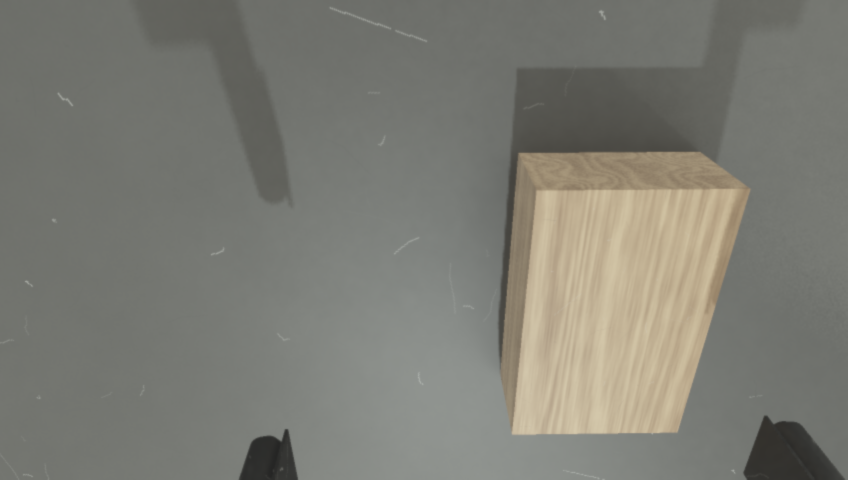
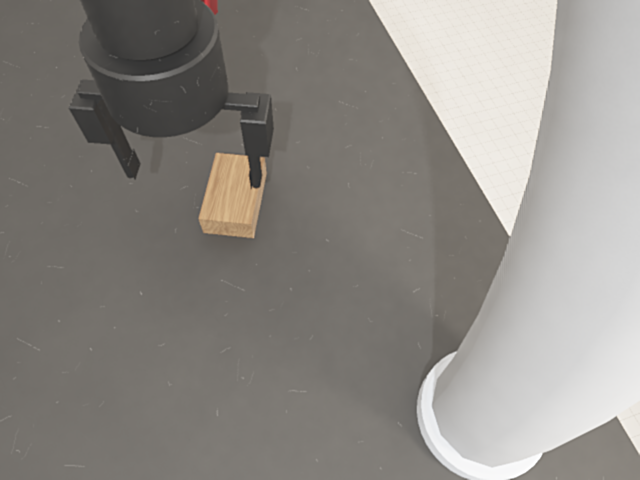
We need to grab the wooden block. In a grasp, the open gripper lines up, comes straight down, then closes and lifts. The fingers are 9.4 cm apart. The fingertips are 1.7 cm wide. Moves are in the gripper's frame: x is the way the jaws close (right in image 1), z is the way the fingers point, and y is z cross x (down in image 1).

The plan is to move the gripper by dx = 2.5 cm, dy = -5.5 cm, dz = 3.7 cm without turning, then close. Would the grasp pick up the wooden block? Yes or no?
No

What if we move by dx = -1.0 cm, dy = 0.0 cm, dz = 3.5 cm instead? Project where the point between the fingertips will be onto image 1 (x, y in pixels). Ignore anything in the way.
(462, 342)
